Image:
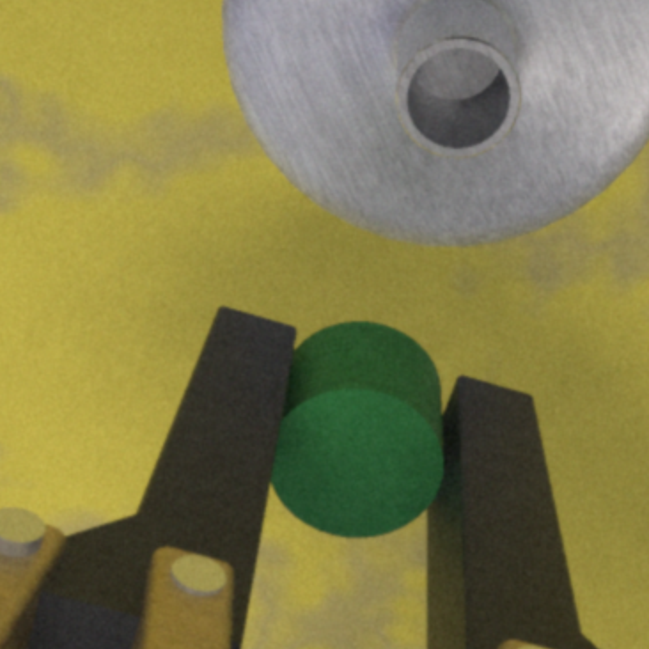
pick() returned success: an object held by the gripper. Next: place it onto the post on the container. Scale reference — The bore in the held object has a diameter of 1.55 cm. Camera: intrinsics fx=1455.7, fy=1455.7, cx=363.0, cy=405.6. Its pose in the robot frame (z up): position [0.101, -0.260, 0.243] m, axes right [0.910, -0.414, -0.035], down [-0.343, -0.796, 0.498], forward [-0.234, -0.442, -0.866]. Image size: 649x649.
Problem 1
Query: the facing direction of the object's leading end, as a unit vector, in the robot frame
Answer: [0.00, 0.00, -1.00]
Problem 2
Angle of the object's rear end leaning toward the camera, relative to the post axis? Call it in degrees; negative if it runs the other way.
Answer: 0.0
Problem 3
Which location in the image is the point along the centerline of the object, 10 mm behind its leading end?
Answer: (357, 435)
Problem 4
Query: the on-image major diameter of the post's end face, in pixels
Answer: 127
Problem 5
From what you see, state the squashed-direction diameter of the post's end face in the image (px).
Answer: 121
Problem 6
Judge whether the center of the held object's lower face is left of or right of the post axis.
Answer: left
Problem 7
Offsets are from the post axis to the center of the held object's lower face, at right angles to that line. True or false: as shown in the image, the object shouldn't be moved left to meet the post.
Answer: True
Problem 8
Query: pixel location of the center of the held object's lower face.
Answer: (360, 392)
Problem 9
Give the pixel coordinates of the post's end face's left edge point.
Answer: (395, 98)
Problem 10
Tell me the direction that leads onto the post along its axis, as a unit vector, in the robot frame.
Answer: [0.00, 0.00, -1.00]
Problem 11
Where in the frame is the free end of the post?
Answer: (458, 99)
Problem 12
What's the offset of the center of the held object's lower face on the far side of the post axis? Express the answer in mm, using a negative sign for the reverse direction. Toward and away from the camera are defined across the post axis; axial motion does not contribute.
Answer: 33.8
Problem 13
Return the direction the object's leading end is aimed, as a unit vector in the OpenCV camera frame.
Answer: [0.03, -0.50, 0.87]
